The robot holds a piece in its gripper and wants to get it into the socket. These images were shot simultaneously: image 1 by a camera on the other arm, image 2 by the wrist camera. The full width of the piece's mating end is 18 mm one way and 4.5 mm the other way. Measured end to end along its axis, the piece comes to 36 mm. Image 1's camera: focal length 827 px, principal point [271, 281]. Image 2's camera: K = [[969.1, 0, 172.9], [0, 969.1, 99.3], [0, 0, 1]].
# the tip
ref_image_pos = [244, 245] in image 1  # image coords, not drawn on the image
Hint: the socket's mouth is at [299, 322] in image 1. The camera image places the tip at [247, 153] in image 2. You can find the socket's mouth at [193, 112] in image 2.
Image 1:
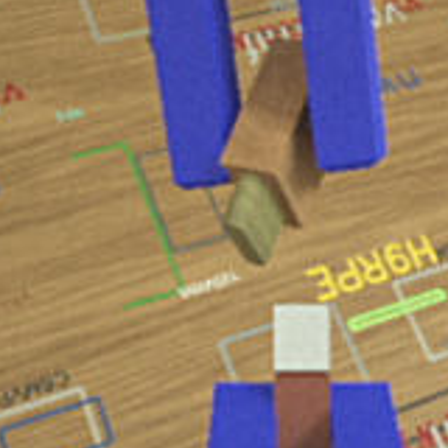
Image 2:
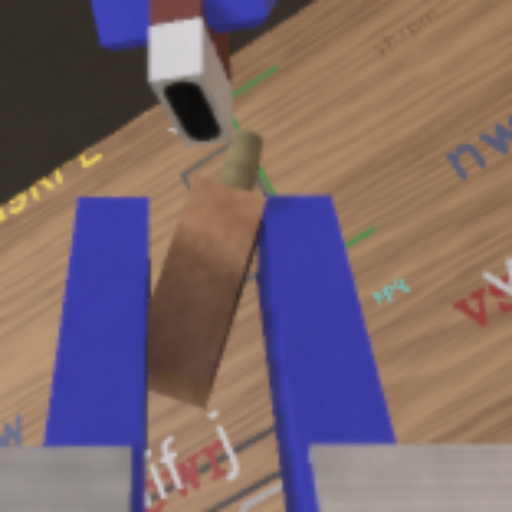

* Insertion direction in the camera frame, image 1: [0.00, 0.95, -0.30]
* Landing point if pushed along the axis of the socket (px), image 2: [243, 86]
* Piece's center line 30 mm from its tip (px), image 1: [301, 102]
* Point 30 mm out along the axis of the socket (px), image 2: [197, 285]
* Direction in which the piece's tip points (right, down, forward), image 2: [0.32, -0.85, 0.41]

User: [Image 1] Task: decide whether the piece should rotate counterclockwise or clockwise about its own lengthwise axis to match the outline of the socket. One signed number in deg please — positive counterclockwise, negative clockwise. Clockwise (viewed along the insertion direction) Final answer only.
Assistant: +16
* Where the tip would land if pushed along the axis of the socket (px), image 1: [243, 313]

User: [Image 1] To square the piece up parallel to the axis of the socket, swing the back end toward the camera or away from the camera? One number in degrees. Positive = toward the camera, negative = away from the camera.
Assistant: +1
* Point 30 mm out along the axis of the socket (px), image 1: [297, 166]

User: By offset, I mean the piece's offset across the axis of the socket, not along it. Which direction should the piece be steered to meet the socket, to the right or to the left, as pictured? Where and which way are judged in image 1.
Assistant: It should be steered to the right.

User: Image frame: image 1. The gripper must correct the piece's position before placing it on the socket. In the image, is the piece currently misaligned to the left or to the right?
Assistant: To the left
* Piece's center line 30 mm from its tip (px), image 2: [184, 343]
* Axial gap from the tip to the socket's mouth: 12.1 mm

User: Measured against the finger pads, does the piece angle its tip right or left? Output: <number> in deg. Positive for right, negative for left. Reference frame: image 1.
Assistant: -19

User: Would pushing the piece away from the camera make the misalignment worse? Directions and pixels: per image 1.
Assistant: No

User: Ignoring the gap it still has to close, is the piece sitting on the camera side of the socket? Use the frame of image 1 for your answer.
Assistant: Yes

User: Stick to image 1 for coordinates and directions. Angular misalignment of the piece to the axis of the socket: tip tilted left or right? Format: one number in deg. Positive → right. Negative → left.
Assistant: -20

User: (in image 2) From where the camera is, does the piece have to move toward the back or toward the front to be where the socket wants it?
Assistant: back

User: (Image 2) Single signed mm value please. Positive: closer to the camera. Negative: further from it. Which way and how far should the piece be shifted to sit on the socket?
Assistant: -7.6
